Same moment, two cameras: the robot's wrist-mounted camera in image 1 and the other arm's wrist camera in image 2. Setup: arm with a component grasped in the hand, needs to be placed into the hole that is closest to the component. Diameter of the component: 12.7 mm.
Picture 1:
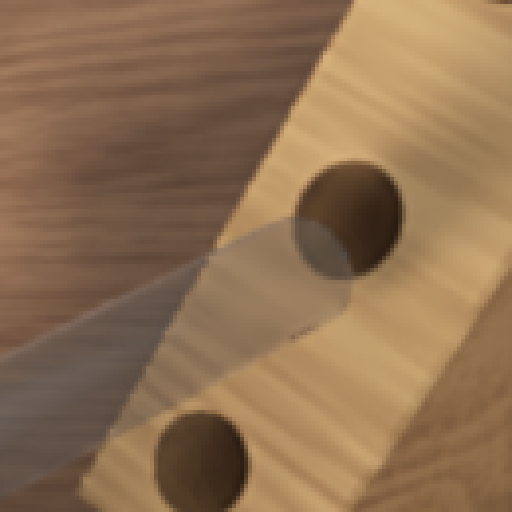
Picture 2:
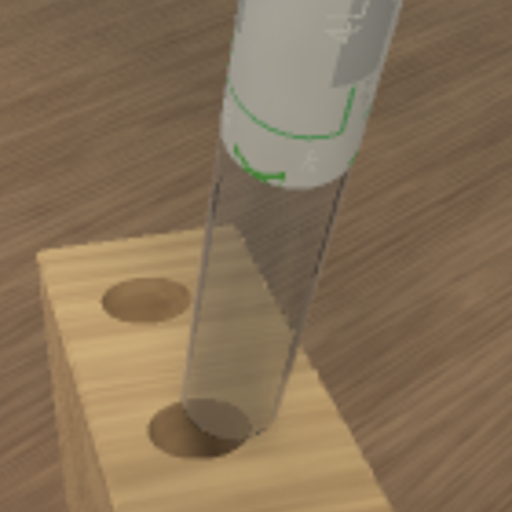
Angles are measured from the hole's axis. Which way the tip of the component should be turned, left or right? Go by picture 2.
It should be turned to the right.
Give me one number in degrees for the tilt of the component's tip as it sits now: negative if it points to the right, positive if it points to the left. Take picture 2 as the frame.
+6.3°
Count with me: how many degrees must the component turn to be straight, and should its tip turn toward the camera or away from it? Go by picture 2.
27.6 degrees, toward the camera.
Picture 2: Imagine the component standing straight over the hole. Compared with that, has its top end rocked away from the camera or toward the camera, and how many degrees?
Toward the camera, 27.6 degrees.
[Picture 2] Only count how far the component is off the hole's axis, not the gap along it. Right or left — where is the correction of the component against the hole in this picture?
Left
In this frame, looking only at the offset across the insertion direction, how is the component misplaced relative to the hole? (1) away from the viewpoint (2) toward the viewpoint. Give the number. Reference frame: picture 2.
2
